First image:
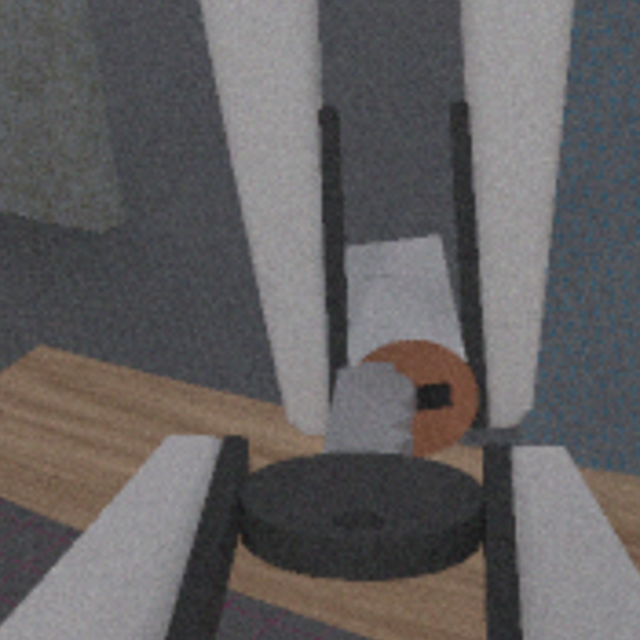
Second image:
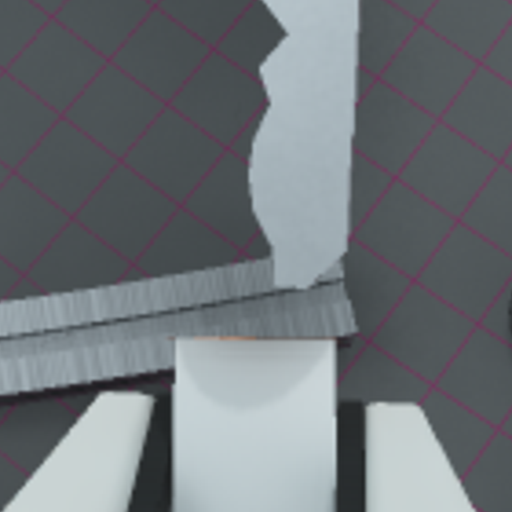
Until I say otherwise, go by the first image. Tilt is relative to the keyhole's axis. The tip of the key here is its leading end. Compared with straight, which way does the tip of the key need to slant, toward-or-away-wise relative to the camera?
Toward the camera
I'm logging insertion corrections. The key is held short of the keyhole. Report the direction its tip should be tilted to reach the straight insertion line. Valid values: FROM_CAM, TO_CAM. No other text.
TO_CAM
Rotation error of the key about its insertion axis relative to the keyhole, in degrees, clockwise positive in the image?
+7
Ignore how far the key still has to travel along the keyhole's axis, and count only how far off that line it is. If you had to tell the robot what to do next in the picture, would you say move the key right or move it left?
I'd say move it right.
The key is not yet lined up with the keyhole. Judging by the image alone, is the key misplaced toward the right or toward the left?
Toward the left
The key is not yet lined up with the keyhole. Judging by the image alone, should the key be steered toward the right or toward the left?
Toward the right
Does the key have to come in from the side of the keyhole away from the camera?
No
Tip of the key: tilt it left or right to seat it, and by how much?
Left by 3°
